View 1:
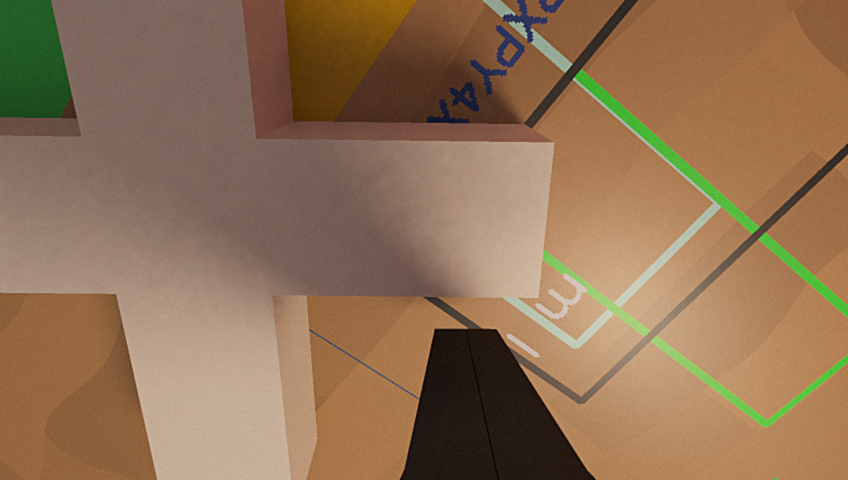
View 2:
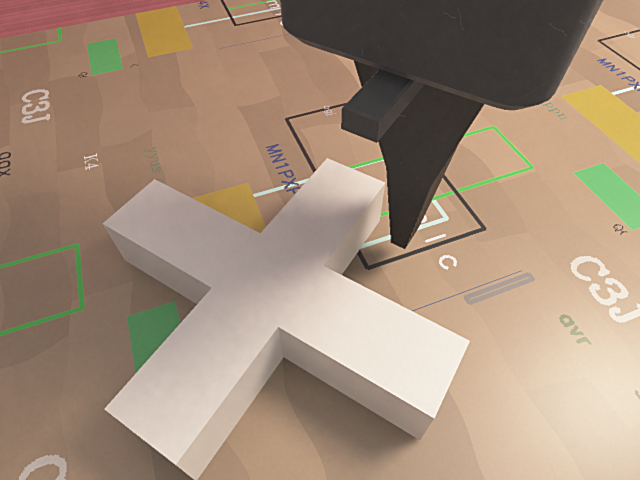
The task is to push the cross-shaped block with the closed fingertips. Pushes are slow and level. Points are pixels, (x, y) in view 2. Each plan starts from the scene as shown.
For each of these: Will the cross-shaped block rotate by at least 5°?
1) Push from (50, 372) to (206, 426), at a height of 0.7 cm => Yes.
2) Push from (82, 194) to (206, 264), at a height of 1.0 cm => No.
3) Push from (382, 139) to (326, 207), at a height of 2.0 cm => No.
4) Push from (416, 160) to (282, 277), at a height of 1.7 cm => No.
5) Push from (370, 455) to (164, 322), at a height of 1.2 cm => Yes.
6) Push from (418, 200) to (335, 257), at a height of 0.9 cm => Yes.
